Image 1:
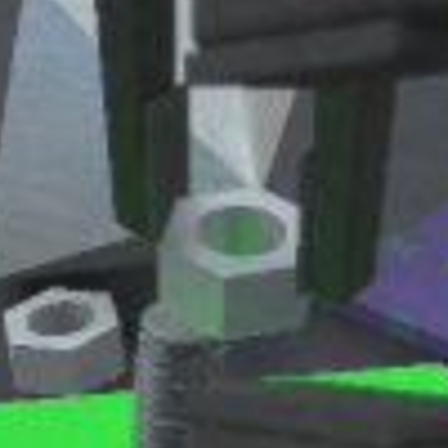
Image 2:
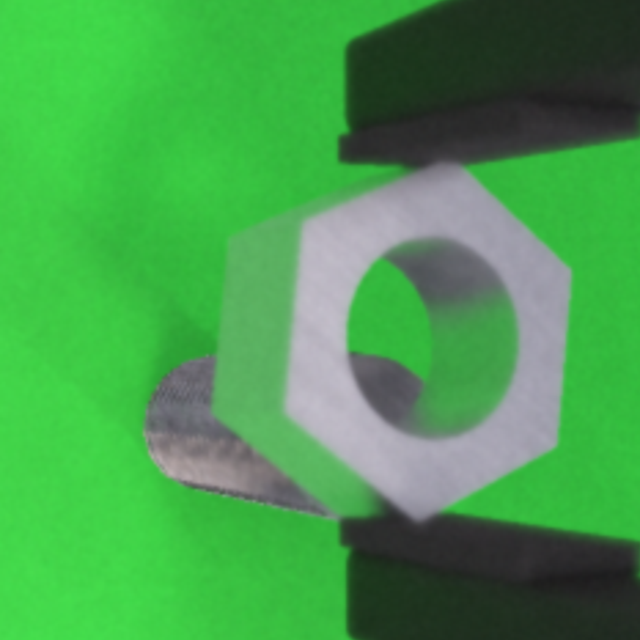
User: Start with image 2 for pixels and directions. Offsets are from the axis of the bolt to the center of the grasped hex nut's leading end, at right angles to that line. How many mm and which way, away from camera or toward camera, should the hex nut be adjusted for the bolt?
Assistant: 3.1 mm away from the camera.
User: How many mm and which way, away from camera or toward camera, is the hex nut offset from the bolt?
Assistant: 3.1 mm toward the camera.
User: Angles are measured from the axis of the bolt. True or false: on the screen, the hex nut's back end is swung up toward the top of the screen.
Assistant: True
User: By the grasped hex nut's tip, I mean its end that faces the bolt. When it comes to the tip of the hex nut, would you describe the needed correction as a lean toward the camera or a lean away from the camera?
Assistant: Away
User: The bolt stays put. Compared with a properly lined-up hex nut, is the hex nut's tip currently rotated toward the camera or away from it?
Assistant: The tip is rotated 8.8° toward the camera.
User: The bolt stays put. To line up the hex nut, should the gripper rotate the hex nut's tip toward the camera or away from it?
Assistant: Rotate the tip 8.8° away from the camera.
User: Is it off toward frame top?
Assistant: Yes
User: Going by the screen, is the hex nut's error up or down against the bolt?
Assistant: The error is up on the screen.
